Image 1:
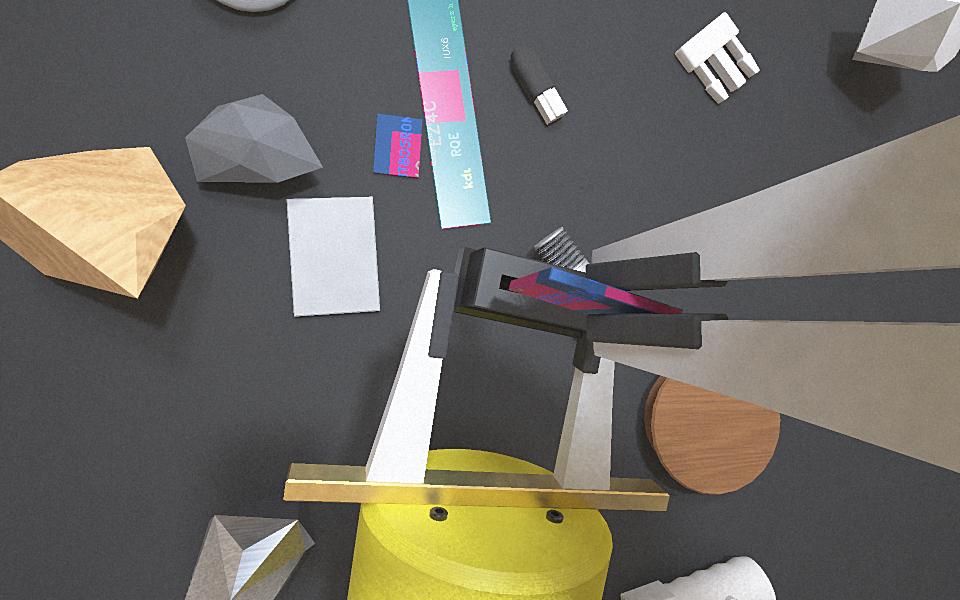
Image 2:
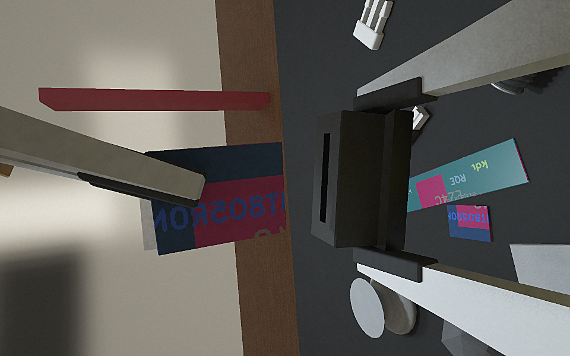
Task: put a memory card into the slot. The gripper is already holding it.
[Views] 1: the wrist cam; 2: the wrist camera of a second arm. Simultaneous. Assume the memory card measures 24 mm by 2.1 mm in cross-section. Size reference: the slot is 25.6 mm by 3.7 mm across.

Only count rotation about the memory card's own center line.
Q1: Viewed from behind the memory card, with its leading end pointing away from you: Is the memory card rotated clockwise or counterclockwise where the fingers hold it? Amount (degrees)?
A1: 18.1° clockwise

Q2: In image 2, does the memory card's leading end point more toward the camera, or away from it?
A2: Away
